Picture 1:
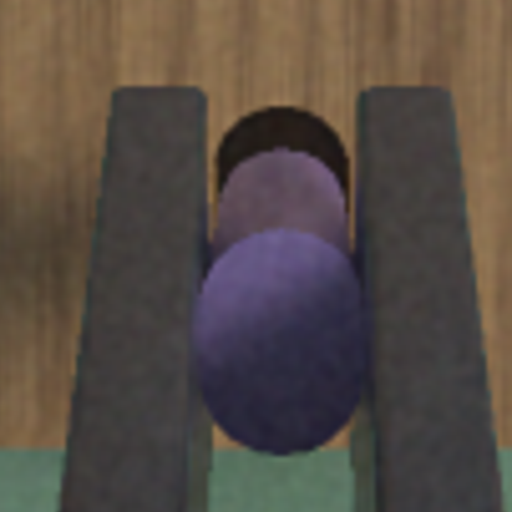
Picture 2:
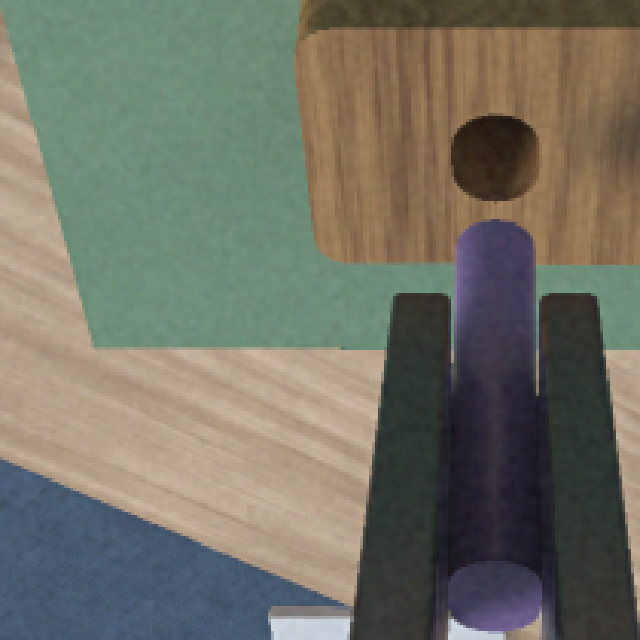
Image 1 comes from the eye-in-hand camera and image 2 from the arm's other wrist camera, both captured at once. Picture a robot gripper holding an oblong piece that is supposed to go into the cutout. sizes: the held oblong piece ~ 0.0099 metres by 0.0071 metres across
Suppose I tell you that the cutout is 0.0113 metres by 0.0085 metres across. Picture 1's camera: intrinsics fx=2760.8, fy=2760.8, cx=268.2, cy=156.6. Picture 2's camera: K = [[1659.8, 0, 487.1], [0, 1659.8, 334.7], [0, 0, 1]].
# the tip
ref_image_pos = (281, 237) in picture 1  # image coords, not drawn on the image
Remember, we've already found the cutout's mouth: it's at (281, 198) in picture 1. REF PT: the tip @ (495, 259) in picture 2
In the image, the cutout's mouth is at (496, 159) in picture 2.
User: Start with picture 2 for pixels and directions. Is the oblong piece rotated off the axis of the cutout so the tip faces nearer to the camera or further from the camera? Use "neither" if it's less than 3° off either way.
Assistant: neither

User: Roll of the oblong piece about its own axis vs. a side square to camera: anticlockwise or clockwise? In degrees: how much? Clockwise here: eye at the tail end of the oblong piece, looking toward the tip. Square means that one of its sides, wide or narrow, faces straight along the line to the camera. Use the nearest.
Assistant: 0°

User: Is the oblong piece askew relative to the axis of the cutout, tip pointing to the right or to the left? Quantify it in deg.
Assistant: 0°

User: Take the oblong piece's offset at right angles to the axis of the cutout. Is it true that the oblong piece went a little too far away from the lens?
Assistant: No

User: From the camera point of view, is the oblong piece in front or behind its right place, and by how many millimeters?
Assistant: In front, 0.7 mm
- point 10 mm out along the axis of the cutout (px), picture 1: (281, 217)
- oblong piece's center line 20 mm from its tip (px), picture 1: (281, 290)
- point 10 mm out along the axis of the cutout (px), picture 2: (495, 233)
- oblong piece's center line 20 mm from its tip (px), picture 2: (495, 435)
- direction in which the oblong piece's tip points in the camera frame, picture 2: [0.00, -0.75, 0.66]
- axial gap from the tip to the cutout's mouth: 13.9 mm
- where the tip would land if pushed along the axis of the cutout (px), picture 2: (495, 154)
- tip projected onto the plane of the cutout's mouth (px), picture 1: (281, 208)
